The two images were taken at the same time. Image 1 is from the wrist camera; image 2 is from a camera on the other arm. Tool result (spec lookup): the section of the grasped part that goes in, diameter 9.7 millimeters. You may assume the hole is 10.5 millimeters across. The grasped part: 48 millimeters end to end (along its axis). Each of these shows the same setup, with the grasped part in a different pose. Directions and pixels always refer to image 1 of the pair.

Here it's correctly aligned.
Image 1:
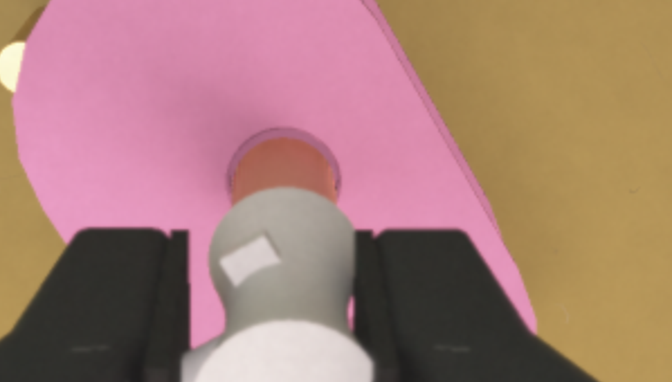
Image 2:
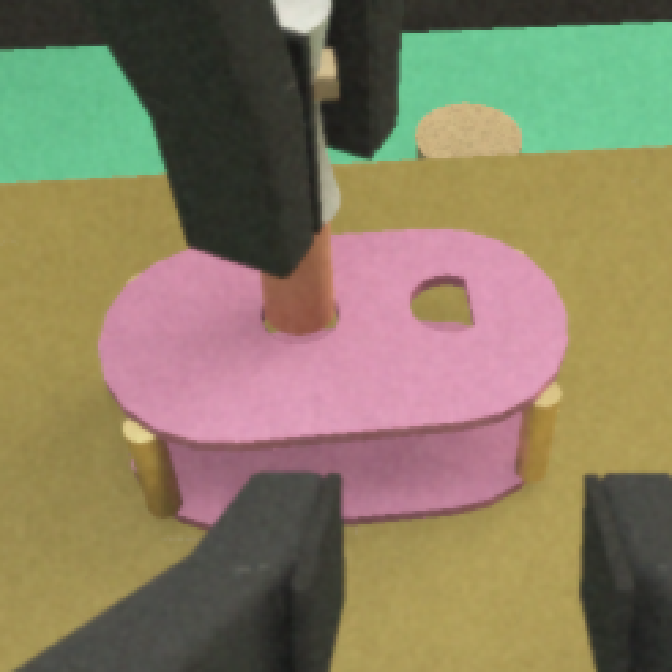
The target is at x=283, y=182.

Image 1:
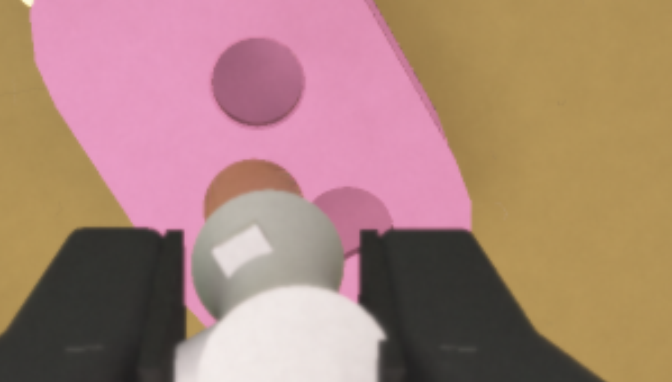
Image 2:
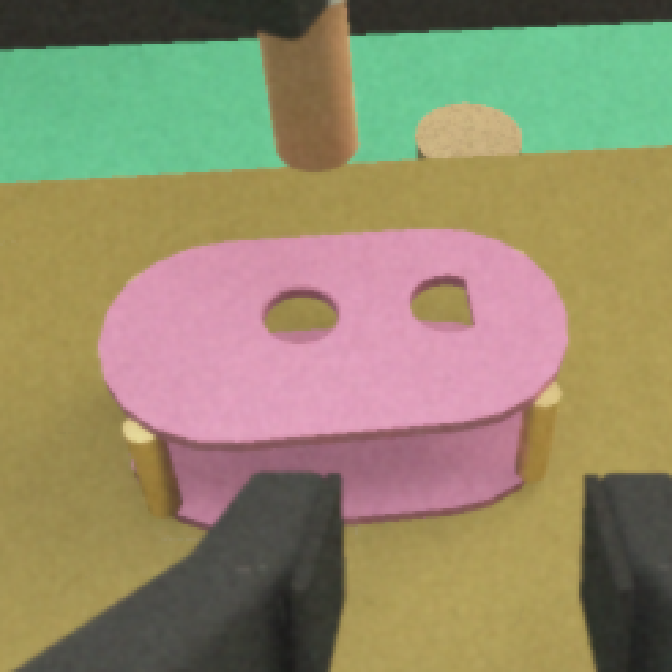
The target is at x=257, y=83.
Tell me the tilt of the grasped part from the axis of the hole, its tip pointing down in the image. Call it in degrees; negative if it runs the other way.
5
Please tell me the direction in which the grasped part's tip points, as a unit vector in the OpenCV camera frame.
[-0.09, -0.24, 0.97]

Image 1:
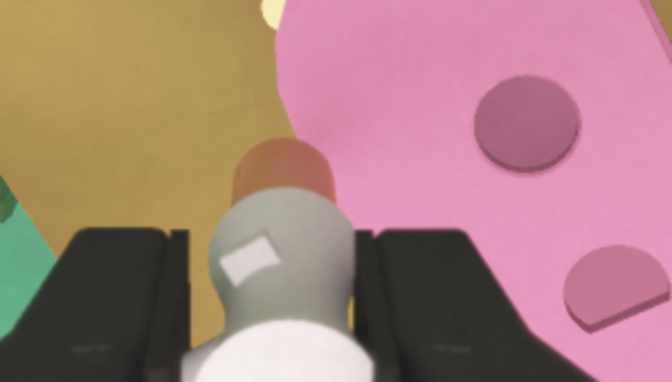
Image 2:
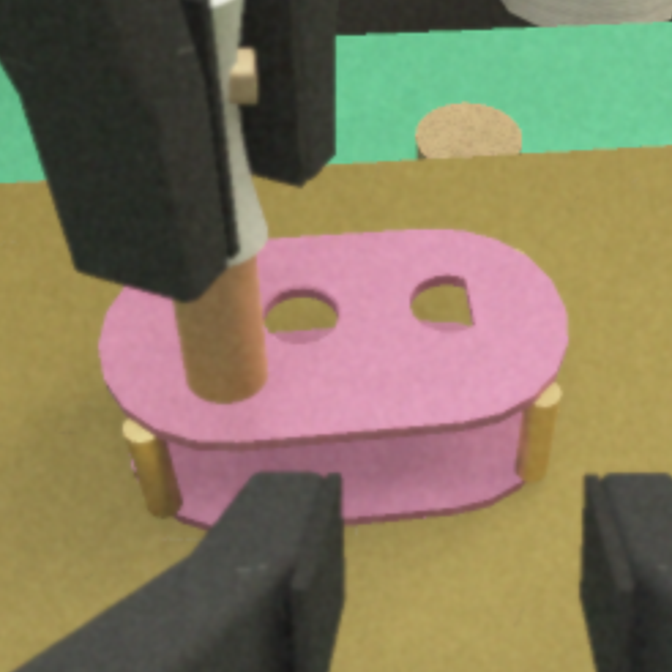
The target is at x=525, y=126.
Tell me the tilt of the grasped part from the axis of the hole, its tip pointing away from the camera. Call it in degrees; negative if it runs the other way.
5
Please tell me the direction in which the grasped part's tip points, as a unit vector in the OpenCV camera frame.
[-0.02, -0.33, 0.94]

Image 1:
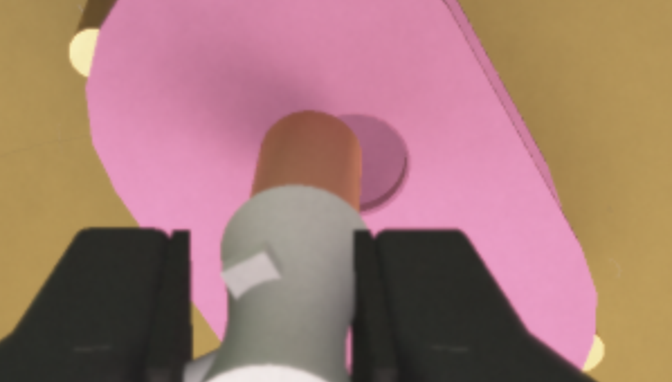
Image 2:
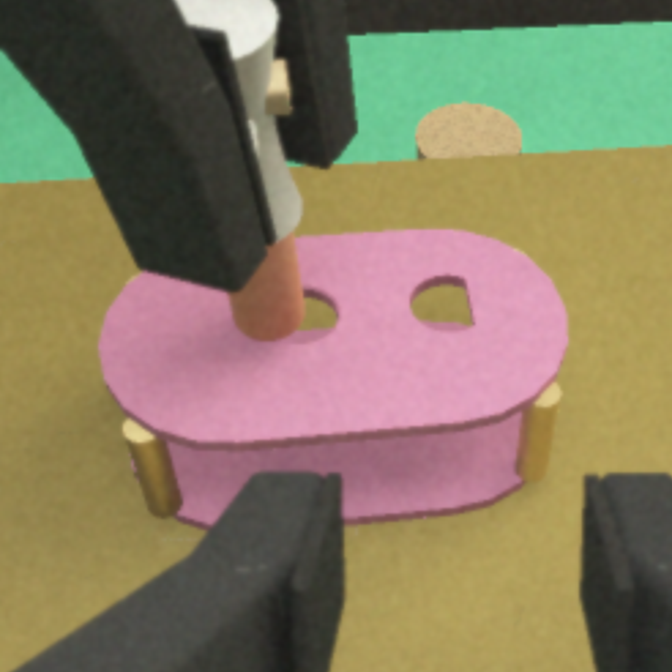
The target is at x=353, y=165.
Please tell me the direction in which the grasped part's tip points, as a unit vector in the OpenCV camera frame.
[0.06, -0.44, 0.89]

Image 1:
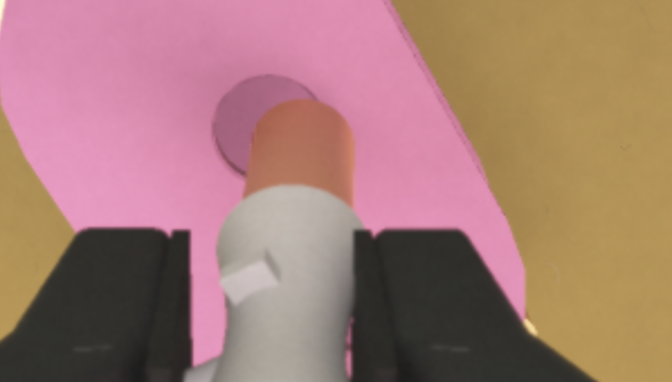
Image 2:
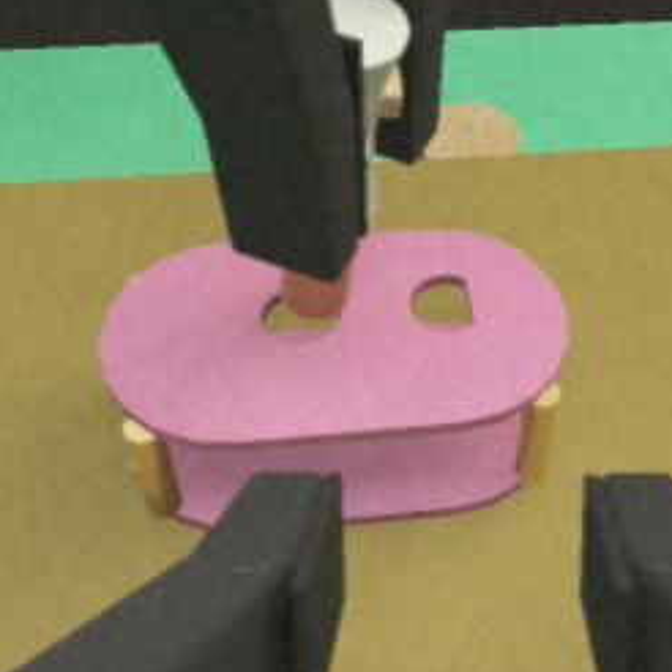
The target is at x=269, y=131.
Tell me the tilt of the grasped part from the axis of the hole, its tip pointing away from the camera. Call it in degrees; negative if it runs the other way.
-10
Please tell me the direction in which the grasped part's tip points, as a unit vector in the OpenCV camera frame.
[0.04, -0.49, 0.87]
